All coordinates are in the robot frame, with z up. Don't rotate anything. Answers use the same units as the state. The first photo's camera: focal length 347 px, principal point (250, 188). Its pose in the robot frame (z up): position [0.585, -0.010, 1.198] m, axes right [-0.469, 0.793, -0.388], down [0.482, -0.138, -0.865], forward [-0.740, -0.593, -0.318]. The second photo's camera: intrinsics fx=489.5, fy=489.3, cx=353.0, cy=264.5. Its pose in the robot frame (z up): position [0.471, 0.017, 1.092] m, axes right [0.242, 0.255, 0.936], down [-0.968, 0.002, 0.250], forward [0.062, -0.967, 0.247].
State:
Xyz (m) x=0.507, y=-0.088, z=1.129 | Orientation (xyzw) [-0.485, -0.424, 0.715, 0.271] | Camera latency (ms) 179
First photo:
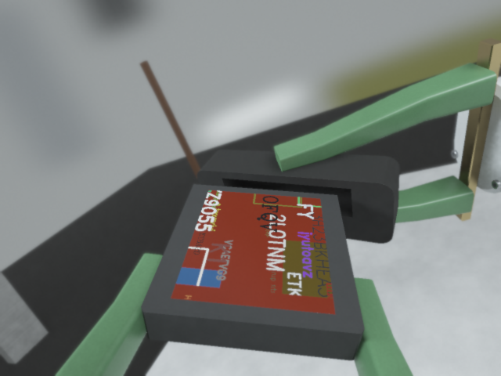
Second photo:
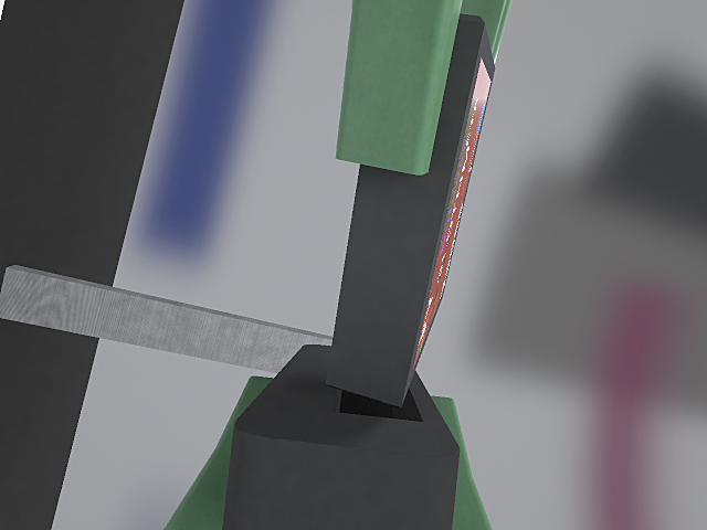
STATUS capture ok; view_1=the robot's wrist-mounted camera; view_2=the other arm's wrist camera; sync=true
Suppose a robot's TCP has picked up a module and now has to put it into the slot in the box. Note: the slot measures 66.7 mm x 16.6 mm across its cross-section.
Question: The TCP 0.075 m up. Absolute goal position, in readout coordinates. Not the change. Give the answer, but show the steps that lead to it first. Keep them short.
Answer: Now at x=0.507, y=-0.088, z=1.129
Move by x=0.000, y=0.000, z=0.075
x: 0.507 + 0.000 = 0.507
y: -0.088 + 0.000 = -0.088
z: 1.129 + 0.075 = 1.204
So: x=0.507, y=-0.088, z=1.204
